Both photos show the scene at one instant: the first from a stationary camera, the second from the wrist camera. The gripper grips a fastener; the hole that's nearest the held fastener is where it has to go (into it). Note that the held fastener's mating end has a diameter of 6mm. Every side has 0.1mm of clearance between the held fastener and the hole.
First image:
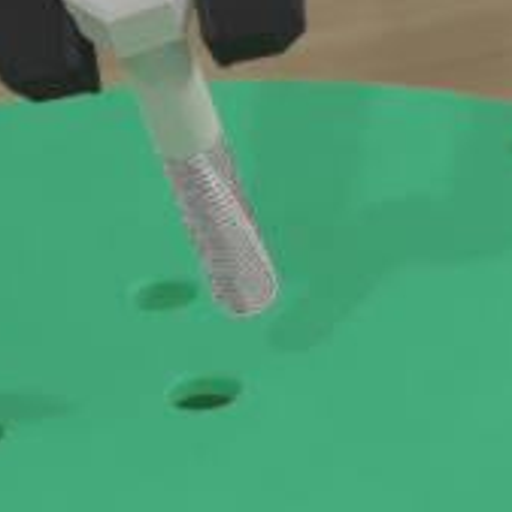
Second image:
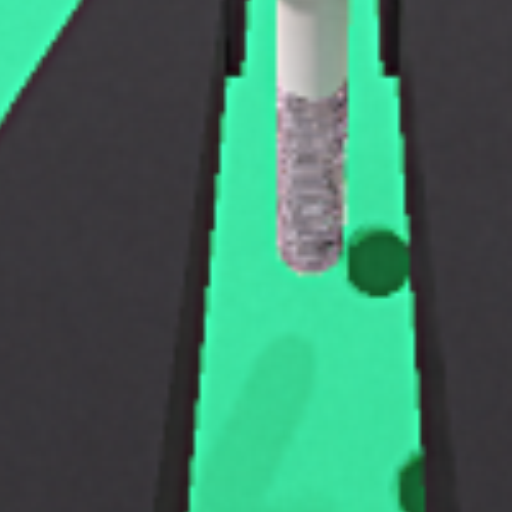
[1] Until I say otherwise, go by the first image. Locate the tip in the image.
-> [246, 292]

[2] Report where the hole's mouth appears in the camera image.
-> [202, 390]

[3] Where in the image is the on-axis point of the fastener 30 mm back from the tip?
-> [166, 81]

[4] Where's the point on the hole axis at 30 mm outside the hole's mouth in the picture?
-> [177, 97]

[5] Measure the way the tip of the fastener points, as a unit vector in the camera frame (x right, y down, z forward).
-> [0.14, 0.62, 0.77]

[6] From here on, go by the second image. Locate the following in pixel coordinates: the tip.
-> [310, 248]

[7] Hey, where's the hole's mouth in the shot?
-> [377, 261]

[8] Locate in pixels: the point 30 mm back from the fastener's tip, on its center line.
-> [313, 13]

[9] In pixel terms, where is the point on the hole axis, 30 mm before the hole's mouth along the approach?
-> [326, 176]

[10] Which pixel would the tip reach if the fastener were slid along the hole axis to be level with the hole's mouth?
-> [327, 272]

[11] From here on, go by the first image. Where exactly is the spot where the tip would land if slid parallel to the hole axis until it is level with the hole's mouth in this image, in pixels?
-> [253, 382]

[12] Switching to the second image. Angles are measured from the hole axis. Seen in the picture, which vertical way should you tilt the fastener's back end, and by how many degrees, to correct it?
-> Down, 24°

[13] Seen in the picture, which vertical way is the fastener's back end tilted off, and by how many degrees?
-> Up, 24°

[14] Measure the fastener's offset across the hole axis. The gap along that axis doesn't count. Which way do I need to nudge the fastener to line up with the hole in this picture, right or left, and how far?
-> Right, 4.7 mm

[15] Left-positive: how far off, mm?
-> 4.7 mm

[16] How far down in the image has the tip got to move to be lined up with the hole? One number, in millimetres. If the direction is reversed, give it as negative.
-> -0.9

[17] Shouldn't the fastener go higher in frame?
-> Yes

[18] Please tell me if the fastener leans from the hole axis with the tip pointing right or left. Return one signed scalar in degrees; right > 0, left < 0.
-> -9

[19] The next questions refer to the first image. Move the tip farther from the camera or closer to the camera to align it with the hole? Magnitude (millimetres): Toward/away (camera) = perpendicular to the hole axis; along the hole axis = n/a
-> Closer, 0.6 mm

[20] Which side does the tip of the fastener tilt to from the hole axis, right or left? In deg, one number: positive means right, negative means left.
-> 10

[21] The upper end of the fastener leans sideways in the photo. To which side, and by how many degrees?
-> Left, 10°
